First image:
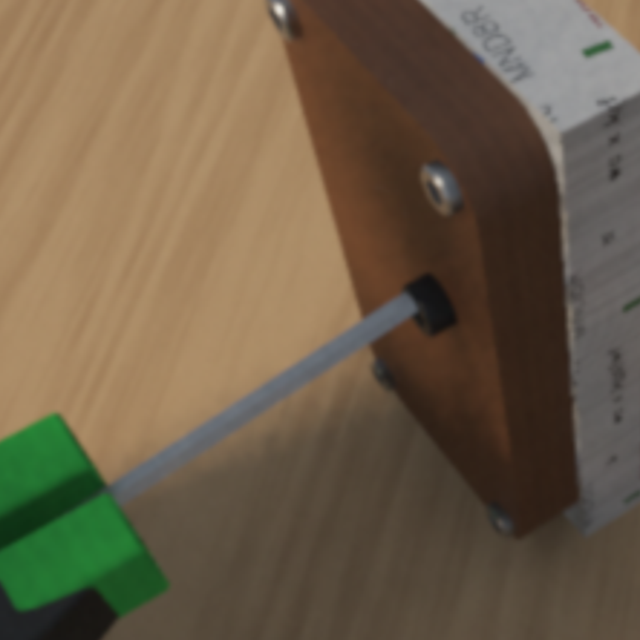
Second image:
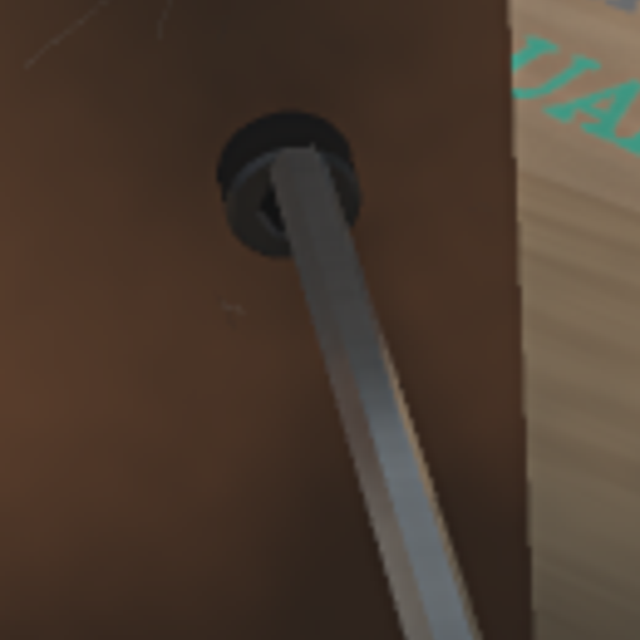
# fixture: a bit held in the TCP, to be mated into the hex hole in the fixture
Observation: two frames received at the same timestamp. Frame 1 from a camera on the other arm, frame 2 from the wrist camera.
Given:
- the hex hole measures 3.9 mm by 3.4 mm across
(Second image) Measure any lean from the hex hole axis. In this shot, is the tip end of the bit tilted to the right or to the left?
It's tilted to the left.

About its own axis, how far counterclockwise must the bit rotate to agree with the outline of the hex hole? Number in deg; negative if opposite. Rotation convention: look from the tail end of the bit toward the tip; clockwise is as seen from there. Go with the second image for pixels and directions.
+7

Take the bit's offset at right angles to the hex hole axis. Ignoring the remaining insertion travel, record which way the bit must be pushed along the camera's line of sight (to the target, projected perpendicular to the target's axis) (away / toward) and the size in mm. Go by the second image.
Away, 3.0 mm

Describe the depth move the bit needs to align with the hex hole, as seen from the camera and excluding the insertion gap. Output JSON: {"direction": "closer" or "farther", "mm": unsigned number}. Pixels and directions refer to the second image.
{"direction": "farther", "mm": 3.0}

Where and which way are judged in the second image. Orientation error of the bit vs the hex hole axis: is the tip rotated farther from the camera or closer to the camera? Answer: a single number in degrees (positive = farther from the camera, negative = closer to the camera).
-4
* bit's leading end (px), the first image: (411, 301)
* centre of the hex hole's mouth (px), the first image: (415, 313)
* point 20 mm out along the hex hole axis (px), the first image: (280, 387)
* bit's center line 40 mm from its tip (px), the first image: (139, 479)
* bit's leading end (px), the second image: (297, 165)
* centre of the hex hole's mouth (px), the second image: (294, 207)
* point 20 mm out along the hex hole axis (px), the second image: (349, 436)
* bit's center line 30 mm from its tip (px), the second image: (418, 557)
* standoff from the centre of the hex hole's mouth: 0.3 mm
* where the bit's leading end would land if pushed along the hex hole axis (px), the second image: (296, 163)
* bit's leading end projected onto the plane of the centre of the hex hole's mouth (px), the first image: (413, 300)
